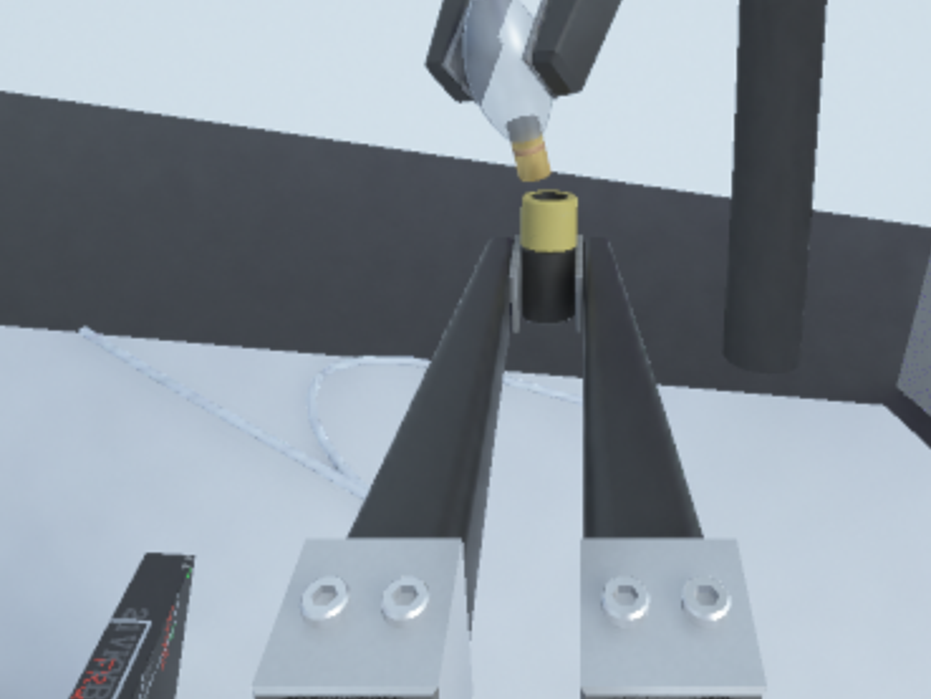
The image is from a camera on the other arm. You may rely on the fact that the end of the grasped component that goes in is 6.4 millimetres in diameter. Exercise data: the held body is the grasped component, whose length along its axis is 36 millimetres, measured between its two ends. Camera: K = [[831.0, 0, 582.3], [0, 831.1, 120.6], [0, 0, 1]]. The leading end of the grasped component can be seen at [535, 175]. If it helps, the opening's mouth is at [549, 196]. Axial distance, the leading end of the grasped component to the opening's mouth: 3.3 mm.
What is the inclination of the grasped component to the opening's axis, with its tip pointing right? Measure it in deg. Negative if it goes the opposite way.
14
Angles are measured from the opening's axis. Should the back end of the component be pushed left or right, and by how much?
Right, 14°
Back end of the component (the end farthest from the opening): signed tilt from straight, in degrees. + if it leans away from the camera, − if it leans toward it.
-9°
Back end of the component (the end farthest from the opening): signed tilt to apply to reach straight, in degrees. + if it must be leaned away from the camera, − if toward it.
9°
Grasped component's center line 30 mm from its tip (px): [499, 26]
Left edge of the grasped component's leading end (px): [519, 178]
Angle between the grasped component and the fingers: 56°
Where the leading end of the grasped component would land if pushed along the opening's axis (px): [535, 192]
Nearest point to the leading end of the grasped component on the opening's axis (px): [549, 179]
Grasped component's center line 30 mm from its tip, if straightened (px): [537, 20]
